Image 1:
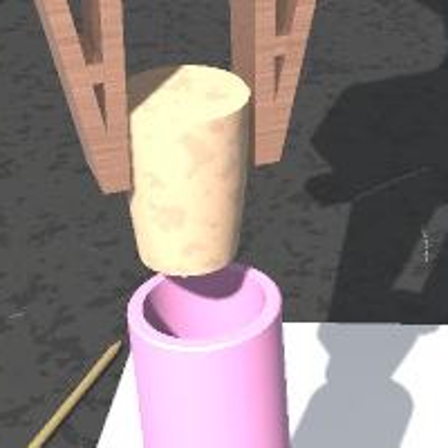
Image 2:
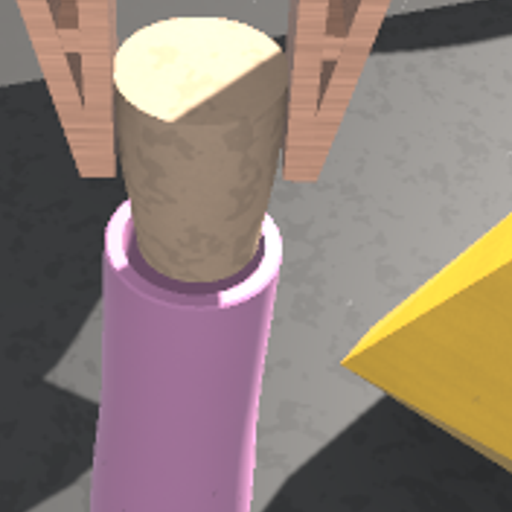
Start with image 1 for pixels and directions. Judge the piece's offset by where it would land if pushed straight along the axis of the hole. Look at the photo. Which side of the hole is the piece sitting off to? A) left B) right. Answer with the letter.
A
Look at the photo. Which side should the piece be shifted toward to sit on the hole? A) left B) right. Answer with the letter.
B
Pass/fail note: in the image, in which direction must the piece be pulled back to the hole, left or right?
Right
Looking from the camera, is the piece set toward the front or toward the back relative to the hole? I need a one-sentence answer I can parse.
It is set toward the back.
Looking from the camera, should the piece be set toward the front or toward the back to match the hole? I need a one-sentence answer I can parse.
It should be set toward the front.
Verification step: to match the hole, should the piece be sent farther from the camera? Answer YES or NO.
NO
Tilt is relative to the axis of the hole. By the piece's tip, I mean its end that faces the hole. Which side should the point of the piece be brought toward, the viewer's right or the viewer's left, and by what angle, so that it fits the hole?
The viewer's right, 3°
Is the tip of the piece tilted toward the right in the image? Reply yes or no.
no
